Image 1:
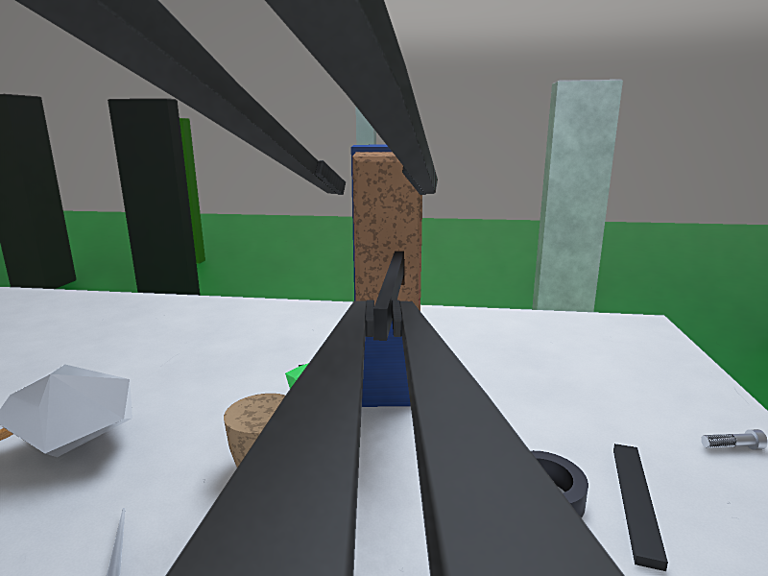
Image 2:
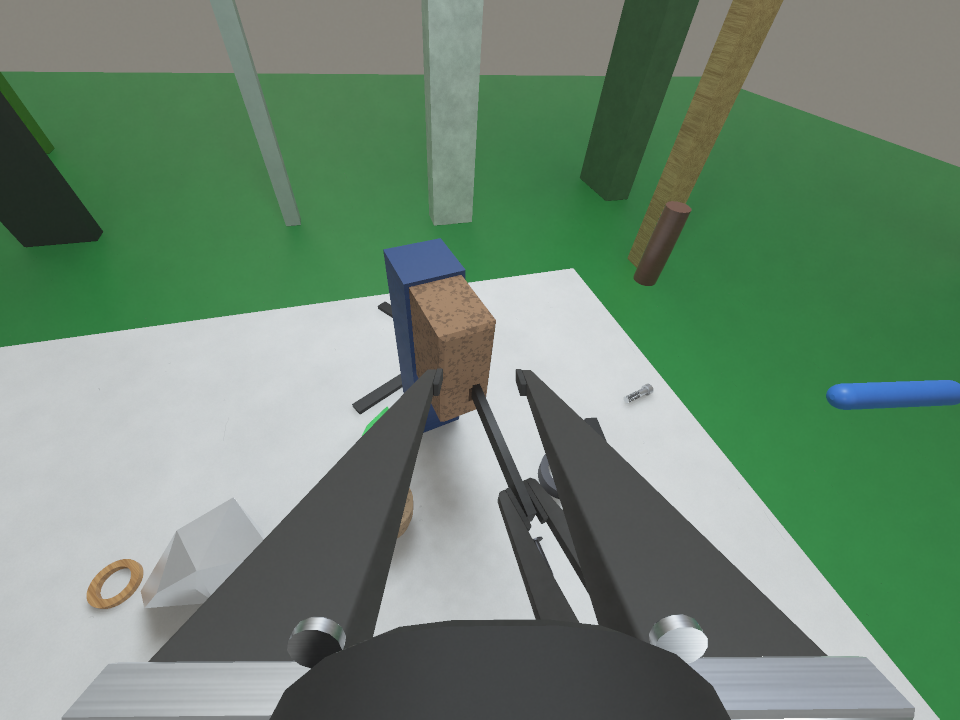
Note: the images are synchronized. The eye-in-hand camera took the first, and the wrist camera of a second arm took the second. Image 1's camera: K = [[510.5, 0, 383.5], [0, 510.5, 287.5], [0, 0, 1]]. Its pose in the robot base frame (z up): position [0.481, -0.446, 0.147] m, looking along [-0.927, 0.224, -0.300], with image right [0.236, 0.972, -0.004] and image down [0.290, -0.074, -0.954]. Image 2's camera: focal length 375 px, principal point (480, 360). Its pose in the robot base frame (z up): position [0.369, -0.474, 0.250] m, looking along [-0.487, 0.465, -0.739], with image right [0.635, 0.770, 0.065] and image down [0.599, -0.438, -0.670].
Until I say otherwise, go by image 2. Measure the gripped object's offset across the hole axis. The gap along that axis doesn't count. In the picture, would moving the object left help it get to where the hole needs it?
Yes
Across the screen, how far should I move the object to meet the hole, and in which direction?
1.9 mm to the left
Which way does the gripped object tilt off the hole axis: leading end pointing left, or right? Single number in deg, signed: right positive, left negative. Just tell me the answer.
7
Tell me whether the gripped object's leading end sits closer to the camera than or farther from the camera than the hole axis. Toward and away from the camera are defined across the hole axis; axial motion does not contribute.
Closer
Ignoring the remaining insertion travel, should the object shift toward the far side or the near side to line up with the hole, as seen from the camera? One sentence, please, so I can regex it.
It should shift toward the far side.
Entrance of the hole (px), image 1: (398, 272)
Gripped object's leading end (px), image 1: (399, 262)
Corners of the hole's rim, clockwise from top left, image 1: (392, 259), (404, 259), (404, 285), (392, 285)
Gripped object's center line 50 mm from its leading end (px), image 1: (387, 302)
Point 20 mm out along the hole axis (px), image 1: (400, 286)
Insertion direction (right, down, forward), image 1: [-0.02, -0.30, 0.95]
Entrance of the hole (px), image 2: (473, 393)
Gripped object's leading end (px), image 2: (475, 390)
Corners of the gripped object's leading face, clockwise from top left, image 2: (472, 385), (479, 383), (478, 395), (471, 396)
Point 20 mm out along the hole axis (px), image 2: (490, 422)
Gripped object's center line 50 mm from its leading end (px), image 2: (512, 476)
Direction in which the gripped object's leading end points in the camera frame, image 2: [-0.33, -0.72, 0.61]
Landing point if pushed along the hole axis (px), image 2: (474, 388)
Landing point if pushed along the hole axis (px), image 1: (399, 261)
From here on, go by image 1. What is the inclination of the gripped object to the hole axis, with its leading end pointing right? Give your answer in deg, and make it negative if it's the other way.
7
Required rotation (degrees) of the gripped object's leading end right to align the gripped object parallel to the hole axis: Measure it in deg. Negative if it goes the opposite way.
-7
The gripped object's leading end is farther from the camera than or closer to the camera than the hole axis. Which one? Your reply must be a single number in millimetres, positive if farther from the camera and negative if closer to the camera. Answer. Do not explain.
-4.6
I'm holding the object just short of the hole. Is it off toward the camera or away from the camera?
It's off toward the camera.
